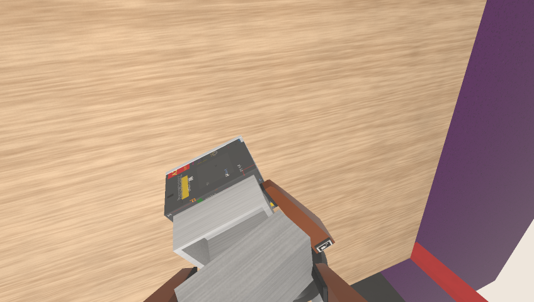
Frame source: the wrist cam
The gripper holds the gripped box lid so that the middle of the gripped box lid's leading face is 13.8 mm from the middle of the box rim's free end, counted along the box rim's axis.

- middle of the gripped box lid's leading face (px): (243, 265)
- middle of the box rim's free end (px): (235, 241)
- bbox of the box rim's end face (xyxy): [172, 201, 284, 274]
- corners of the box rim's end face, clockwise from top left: (172, 251), (266, 201), (284, 233), (208, 274)
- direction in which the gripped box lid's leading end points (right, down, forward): [-0.60, -0.37, 0.71]
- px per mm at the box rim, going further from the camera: 0.9
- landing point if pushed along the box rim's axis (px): (237, 243)
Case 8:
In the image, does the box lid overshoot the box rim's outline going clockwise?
Yes.
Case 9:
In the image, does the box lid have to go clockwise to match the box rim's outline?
No.
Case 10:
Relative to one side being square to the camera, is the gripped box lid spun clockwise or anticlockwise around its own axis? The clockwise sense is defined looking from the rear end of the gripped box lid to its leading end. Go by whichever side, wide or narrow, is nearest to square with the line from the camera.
clockwise
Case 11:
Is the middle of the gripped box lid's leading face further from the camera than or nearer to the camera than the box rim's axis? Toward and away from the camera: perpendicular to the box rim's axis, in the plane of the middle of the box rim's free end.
further
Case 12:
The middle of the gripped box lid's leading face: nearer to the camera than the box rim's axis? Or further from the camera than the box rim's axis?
further
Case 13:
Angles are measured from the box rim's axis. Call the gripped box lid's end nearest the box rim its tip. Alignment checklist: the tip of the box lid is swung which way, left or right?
left
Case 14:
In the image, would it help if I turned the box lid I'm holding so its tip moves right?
Yes
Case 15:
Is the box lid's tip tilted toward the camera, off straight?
No.
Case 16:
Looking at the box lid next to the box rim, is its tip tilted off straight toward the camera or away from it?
Its tip is tilted off away from the camera.
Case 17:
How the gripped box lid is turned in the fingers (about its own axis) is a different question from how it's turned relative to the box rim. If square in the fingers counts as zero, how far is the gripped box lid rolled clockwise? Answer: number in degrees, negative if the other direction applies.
-13
